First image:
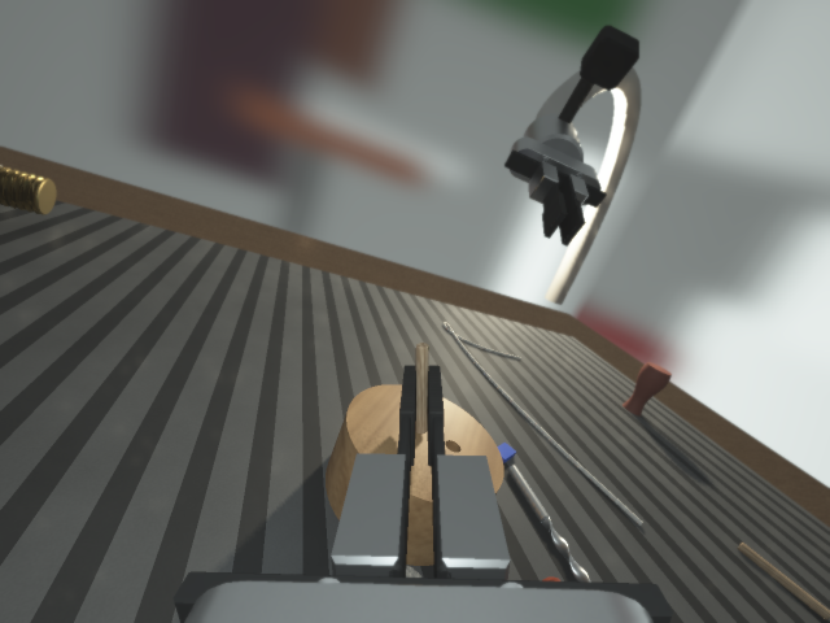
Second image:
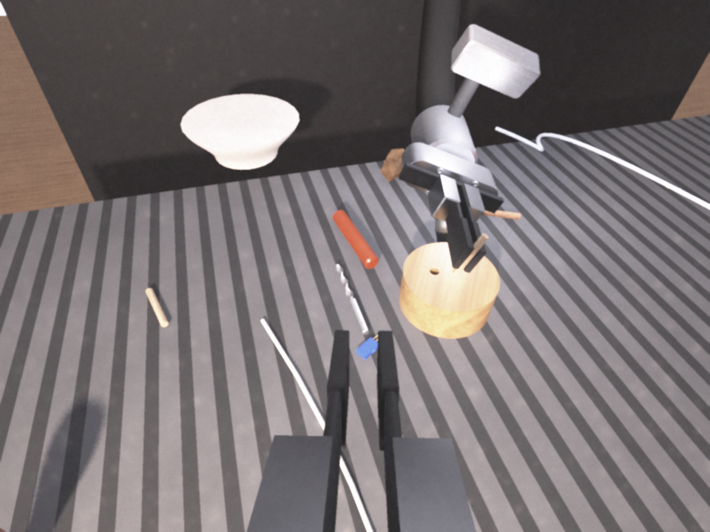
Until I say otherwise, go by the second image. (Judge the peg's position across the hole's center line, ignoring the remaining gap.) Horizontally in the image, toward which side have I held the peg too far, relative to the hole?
The right.
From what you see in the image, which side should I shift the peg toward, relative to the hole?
The left
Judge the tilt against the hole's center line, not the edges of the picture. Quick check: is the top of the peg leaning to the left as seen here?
No.
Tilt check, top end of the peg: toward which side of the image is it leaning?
Right
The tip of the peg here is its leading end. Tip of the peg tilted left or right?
Left
